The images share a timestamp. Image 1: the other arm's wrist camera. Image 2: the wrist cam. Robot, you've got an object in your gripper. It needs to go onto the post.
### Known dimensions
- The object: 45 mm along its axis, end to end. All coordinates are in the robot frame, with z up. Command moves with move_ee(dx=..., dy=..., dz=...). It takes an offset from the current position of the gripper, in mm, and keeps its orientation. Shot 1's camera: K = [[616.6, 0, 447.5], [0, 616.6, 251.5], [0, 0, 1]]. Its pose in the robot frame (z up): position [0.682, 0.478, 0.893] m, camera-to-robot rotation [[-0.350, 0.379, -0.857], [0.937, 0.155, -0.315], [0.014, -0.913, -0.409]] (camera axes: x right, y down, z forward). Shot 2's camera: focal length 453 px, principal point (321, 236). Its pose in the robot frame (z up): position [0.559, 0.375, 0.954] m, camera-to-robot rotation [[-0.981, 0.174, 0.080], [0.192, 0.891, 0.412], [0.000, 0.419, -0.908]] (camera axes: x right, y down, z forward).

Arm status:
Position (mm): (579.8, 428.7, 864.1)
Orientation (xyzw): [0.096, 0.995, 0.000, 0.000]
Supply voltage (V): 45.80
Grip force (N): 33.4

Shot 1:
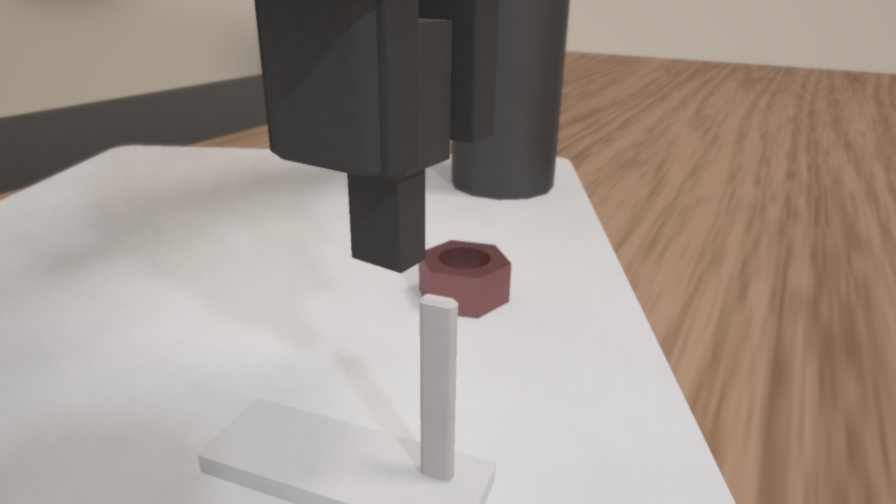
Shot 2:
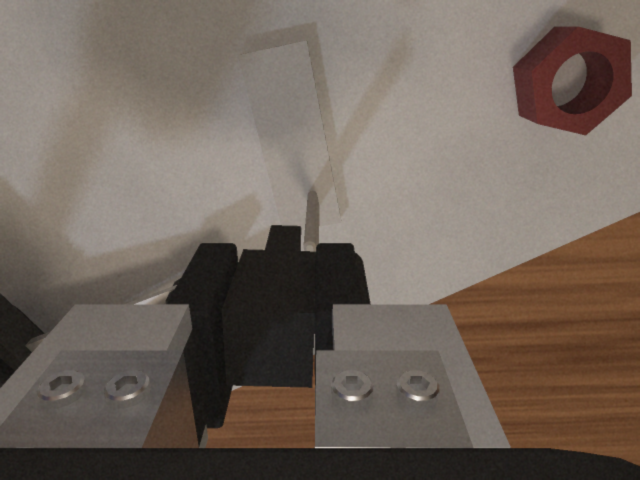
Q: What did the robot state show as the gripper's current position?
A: (579.8, 428.7, 864.1)

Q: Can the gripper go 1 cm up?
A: move_ee(dx=0.0, dy=0.0, dz=10.0)
